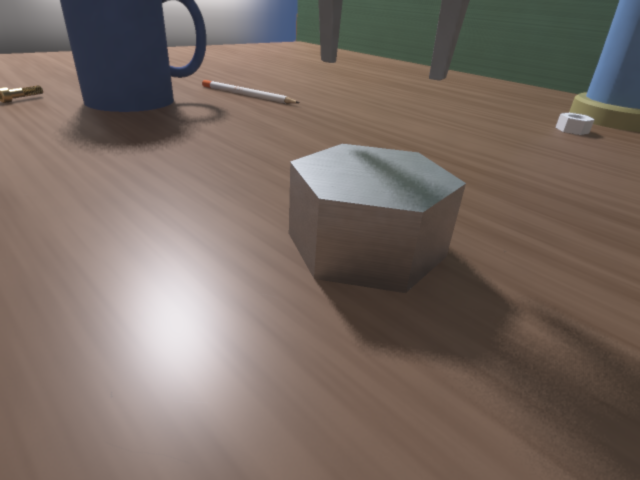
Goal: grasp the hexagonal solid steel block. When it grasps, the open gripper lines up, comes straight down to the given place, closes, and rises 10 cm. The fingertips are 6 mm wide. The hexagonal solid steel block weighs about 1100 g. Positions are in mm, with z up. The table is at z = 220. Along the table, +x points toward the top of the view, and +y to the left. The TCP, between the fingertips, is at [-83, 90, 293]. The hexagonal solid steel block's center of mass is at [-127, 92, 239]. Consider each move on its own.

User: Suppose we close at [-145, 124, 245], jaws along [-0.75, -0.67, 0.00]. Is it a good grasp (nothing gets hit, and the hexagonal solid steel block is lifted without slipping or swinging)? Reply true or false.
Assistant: false

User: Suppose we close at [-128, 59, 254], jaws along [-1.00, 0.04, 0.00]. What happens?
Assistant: It slips out as the fingers close.
